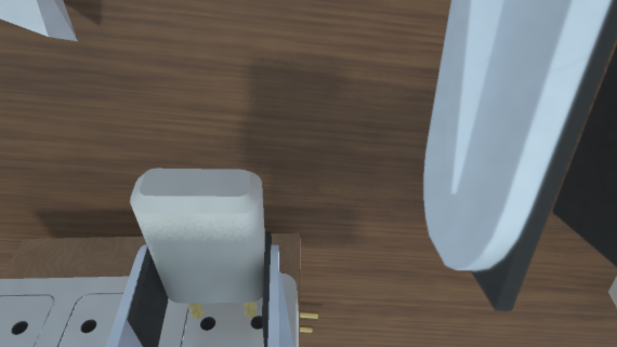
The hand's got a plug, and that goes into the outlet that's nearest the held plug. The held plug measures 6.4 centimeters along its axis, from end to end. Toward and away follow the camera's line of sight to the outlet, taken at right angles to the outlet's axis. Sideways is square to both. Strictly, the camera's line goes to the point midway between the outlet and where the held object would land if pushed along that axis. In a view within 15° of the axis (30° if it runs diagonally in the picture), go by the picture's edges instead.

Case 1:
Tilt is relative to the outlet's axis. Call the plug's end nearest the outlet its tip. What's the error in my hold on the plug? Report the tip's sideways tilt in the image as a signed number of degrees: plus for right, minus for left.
-3.6°

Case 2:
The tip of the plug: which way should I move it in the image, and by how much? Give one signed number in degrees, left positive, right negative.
-3.6°

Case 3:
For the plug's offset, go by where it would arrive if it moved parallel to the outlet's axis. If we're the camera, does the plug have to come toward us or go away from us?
toward us

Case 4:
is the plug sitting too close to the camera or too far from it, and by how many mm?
too far from the camera, 0.9 mm

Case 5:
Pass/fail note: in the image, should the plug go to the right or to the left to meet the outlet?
To the right

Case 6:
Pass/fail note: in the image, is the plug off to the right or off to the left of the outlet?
Off to the left

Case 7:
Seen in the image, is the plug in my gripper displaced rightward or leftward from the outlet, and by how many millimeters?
Leftward, 1.8 mm
